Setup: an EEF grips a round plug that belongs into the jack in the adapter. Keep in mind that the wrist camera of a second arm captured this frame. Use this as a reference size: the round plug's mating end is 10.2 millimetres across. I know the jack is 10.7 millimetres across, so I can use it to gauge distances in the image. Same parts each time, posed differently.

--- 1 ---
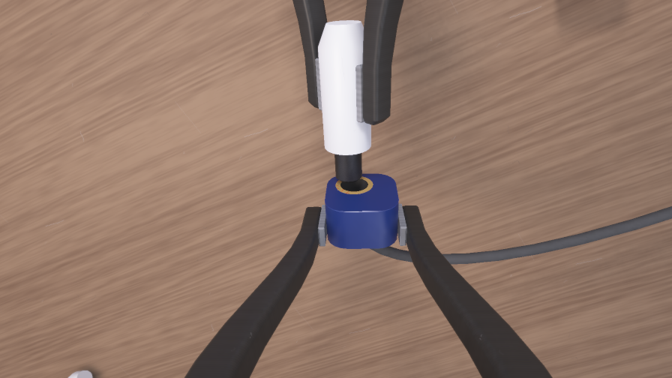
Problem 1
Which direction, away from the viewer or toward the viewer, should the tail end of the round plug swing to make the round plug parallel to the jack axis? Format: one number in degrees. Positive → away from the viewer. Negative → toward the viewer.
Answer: 0
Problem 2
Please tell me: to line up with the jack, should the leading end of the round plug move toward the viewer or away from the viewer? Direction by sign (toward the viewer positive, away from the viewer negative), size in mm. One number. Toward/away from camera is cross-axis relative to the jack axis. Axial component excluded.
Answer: +1.5

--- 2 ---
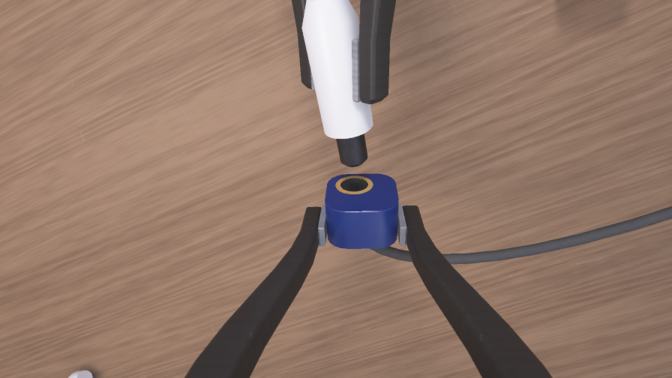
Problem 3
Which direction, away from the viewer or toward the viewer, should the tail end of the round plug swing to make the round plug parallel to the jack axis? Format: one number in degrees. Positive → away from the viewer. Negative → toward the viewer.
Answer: +4
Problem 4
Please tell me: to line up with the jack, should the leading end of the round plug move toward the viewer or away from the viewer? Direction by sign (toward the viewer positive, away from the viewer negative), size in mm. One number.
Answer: -1.4

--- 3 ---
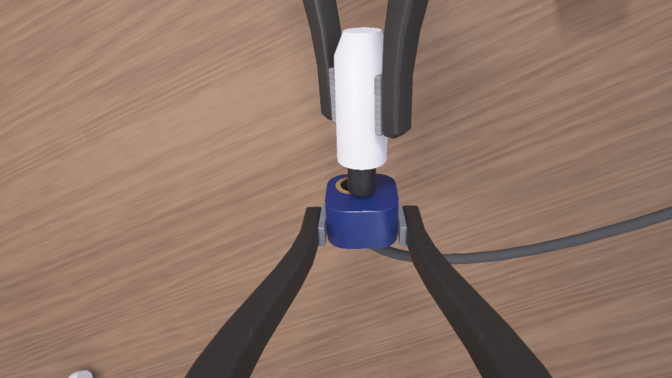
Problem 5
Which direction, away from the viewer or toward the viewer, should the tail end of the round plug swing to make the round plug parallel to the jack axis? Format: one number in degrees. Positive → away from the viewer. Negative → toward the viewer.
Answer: +1
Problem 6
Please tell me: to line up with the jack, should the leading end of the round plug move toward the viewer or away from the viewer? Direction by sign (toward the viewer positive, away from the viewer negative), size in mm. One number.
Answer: -7.0

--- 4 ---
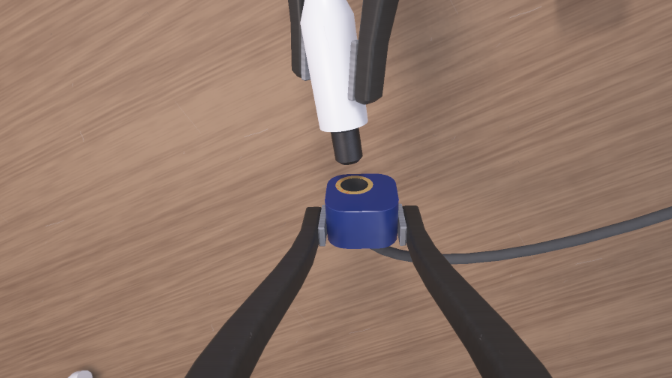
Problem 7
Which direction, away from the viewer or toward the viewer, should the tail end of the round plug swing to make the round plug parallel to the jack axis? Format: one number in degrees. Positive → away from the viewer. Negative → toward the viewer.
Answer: -5
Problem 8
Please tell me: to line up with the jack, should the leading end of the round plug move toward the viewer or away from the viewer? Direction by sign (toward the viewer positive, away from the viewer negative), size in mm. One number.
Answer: -1.4

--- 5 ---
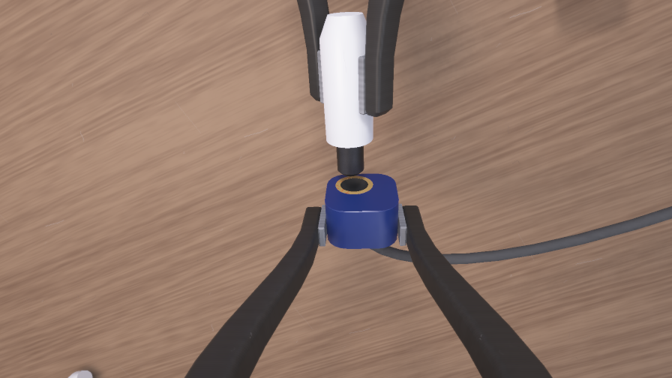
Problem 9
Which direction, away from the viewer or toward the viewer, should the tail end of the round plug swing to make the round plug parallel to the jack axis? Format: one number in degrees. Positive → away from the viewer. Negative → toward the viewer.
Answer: +1
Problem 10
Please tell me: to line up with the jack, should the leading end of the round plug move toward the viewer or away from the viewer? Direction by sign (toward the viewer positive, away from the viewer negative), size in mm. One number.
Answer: +2.5

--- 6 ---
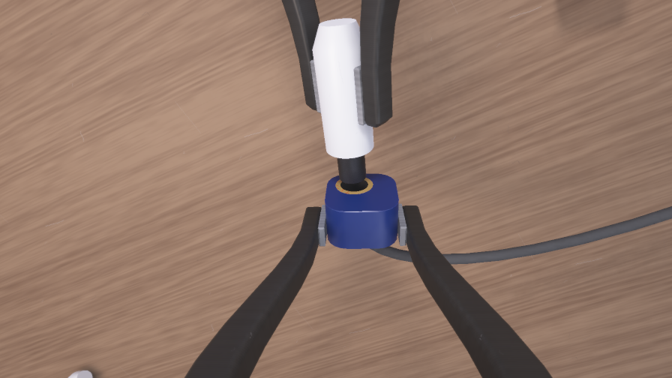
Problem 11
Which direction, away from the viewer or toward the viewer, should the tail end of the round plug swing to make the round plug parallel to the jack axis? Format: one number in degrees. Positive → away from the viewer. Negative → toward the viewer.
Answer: +4
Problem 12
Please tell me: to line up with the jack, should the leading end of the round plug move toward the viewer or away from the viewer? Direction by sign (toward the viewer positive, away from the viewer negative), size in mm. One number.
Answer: -1.4

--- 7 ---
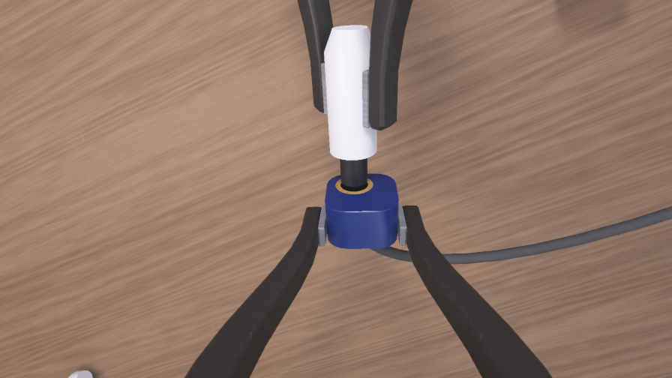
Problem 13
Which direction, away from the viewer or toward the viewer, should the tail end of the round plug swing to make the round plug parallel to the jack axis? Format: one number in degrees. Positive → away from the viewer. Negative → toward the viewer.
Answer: 0
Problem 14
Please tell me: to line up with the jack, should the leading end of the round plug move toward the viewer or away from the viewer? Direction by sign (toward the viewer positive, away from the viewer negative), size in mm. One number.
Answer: 0.0
